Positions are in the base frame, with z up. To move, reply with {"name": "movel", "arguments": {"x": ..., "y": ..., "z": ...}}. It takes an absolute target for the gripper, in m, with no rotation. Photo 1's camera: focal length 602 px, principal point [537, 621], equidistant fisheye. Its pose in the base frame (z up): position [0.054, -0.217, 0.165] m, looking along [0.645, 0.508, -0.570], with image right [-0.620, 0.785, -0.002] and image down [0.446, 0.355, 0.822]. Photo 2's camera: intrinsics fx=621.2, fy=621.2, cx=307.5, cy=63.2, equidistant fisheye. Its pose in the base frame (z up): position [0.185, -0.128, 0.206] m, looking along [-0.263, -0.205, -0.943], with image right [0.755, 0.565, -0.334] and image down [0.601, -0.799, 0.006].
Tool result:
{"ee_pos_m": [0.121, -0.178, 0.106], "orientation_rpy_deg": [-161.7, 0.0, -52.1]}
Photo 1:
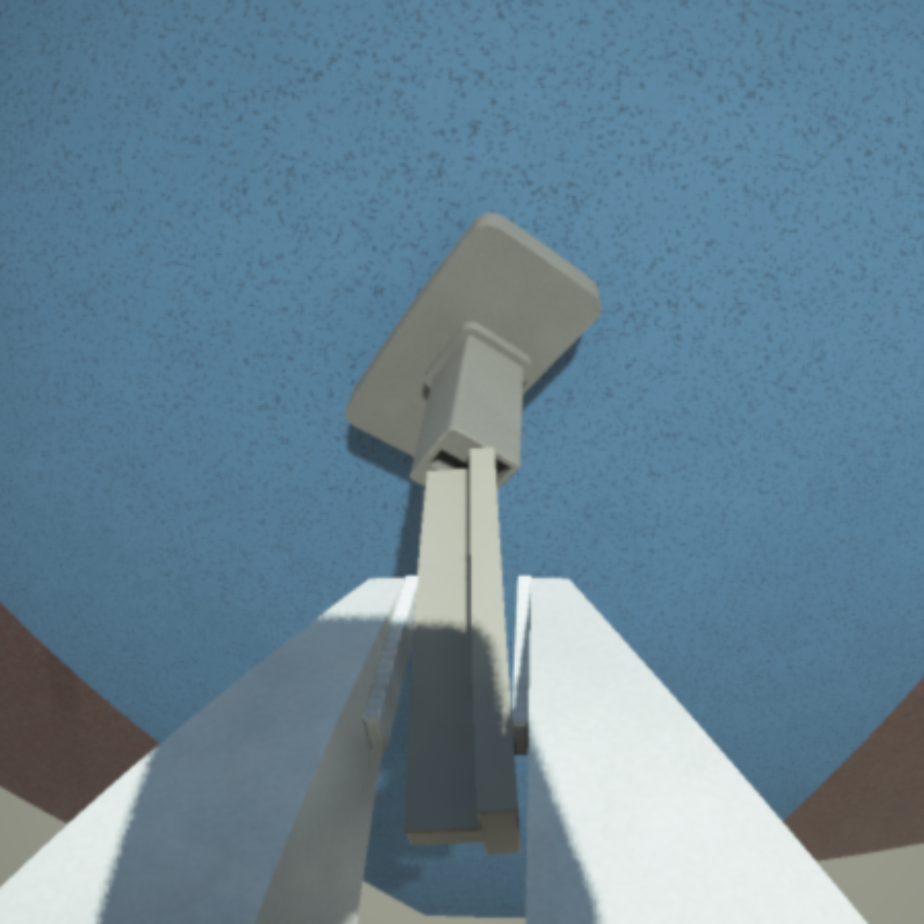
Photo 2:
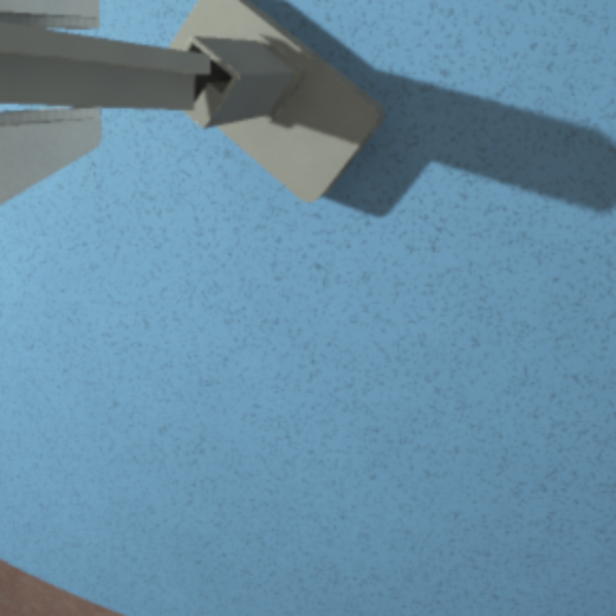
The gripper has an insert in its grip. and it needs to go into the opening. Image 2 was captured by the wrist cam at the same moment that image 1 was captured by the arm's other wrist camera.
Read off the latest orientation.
[-161.7, 0.0, -52.1]

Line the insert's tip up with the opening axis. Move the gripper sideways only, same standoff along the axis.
{"name": "movel", "arguments": {"x": 0.122, "y": -0.177, "z": 0.106}}

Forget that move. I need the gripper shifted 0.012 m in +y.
{"name": "movel", "arguments": {"x": 0.121, "y": -0.166, "z": 0.106}}
